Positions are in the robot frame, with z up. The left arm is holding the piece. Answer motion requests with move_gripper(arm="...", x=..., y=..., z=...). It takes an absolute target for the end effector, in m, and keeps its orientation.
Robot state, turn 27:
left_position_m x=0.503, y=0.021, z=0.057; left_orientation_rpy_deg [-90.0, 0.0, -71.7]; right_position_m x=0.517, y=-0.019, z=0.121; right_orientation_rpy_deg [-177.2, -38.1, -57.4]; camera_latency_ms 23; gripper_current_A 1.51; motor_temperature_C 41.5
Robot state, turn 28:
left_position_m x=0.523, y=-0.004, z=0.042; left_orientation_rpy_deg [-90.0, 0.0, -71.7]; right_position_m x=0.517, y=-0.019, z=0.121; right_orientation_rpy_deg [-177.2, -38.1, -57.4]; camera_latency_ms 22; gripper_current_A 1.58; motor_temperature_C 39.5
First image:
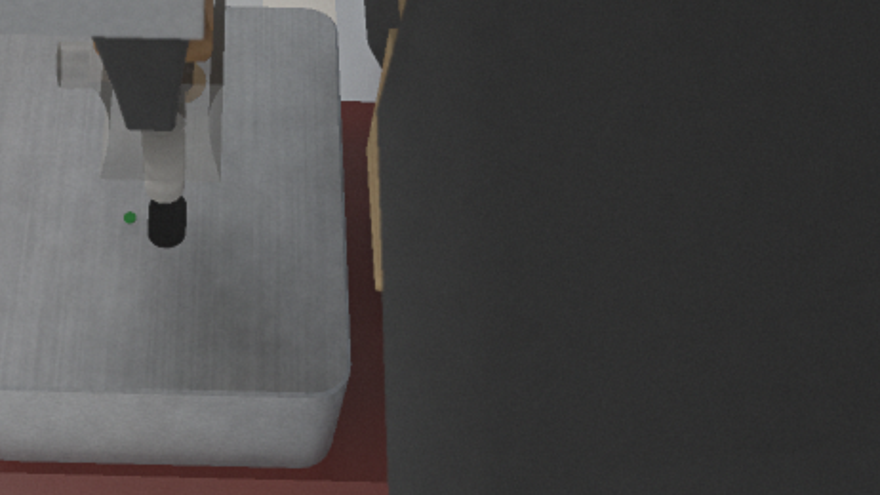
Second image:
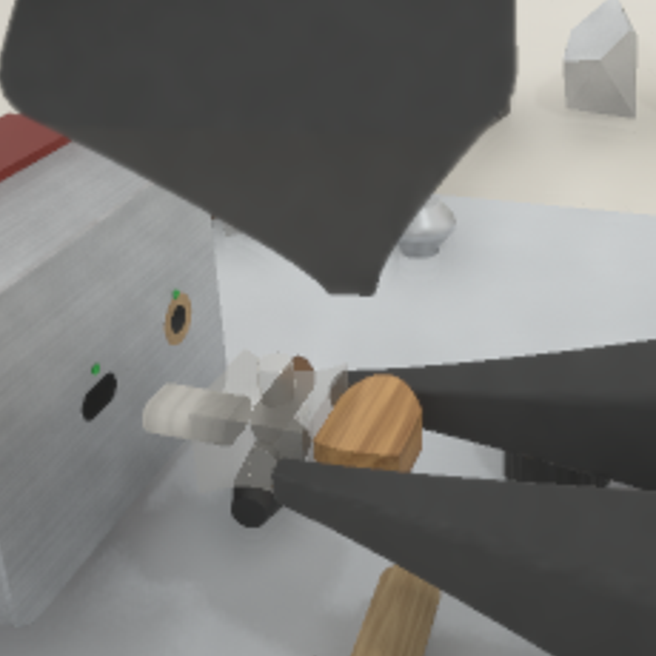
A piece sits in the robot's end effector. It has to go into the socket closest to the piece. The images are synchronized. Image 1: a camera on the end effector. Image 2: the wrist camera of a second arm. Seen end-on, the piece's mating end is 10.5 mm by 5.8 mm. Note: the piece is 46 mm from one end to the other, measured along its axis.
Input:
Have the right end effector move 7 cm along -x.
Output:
move_gripper(arm="right", x=0.447, y=-0.019, z=0.121)
